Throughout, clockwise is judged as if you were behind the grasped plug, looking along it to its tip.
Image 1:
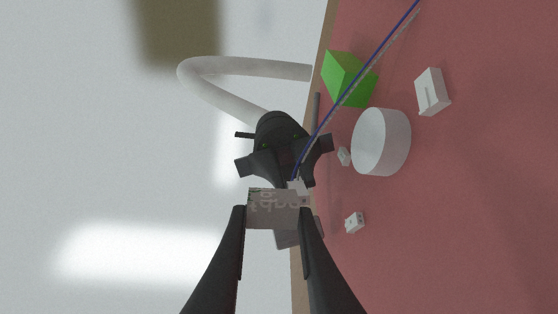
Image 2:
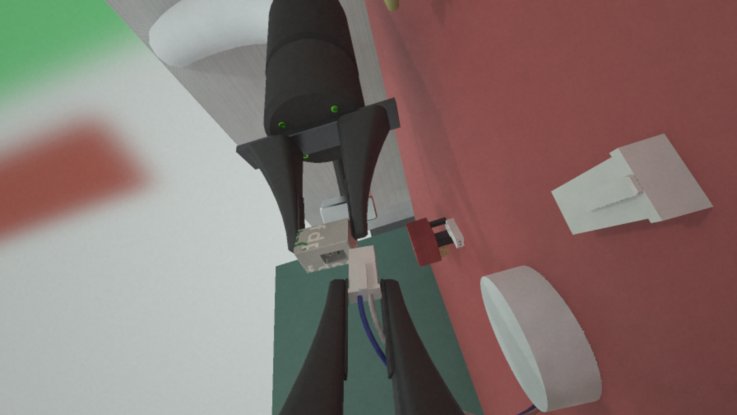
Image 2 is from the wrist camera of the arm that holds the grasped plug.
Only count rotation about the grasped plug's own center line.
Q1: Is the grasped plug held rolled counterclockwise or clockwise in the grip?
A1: Counterclockwise

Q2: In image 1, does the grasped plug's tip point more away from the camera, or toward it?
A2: Toward
